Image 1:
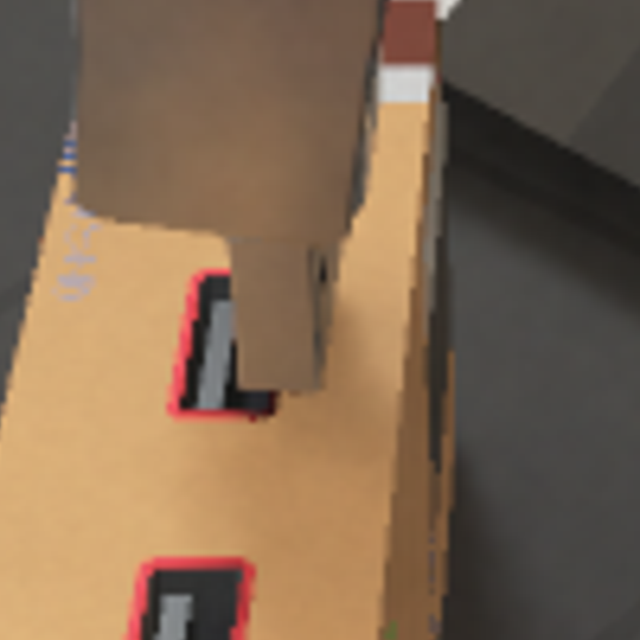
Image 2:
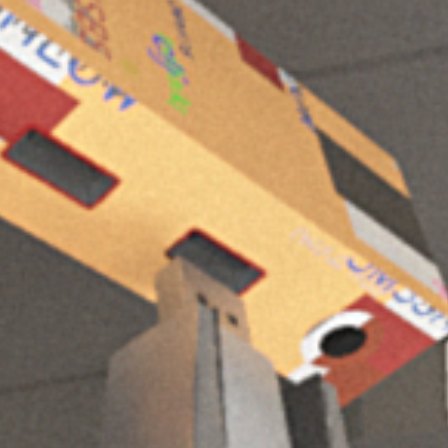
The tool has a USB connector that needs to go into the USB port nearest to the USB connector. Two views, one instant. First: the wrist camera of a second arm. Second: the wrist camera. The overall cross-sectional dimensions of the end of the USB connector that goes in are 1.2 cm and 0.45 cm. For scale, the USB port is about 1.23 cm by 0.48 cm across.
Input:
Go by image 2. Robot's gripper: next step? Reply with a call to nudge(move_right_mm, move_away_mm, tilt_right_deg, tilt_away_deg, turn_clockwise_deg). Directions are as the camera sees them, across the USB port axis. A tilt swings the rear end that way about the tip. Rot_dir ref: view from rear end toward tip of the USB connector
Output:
nudge(2.7, -2.0, 2, 2, -1)
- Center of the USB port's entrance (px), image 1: (232, 343)
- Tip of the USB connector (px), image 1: (291, 322)
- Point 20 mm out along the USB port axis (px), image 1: (208, 40)
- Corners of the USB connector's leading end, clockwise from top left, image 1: (262, 251), (342, 253), (321, 396), (237, 393)
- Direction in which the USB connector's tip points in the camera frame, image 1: [0.00, 0.80, 0.60]
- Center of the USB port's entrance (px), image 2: (216, 263)
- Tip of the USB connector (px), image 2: (199, 287)
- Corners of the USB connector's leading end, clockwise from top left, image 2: (152, 274), (178, 253), (245, 299), (219, 319)
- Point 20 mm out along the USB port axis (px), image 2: (243, 387)
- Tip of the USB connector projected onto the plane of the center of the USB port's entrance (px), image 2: (198, 279)
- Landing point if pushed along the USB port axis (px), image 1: (292, 343)
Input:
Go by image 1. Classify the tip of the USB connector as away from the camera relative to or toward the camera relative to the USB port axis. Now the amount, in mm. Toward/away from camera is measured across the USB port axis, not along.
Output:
0 mm
